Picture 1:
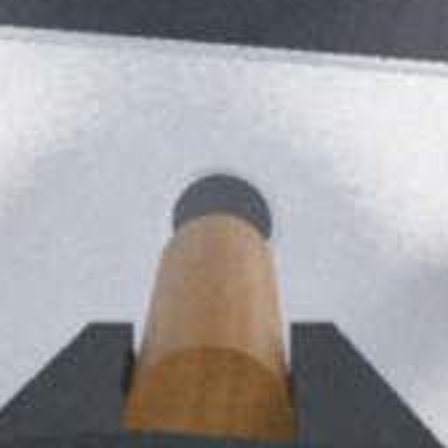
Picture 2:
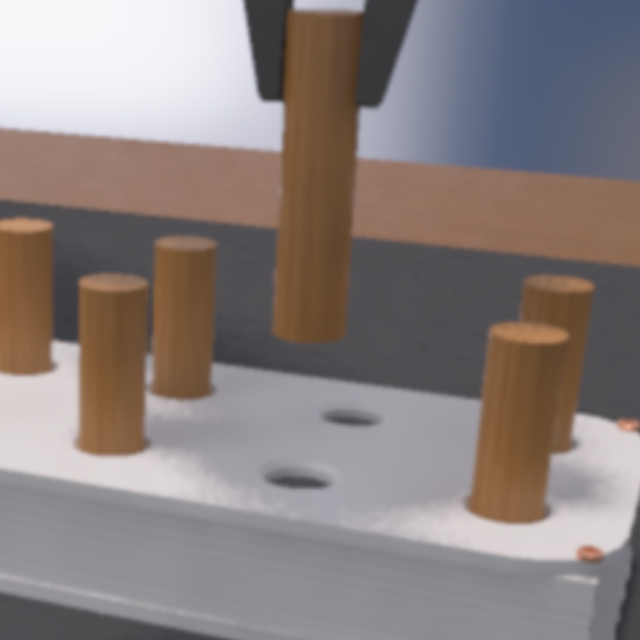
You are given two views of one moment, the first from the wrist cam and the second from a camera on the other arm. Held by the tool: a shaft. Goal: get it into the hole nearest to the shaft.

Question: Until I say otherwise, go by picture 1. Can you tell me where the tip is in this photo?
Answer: (216, 272)
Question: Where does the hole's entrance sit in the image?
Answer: (221, 226)
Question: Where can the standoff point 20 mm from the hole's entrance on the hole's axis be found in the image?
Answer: (218, 256)
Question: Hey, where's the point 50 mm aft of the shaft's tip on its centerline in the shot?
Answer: (210, 395)
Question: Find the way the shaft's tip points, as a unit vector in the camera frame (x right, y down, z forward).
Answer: [-0.01, -0.30, 0.95]
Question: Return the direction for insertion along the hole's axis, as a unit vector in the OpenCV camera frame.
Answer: [0.00, -0.30, 0.95]
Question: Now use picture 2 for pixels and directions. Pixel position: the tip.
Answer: (309, 333)
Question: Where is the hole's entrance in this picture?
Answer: (299, 473)
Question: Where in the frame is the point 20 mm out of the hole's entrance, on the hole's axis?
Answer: (305, 378)
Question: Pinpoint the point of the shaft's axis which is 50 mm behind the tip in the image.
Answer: (324, 64)
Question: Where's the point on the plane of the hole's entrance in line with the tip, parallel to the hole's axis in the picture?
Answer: (299, 473)
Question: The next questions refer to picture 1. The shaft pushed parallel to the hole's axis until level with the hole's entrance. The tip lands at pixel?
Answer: (221, 226)
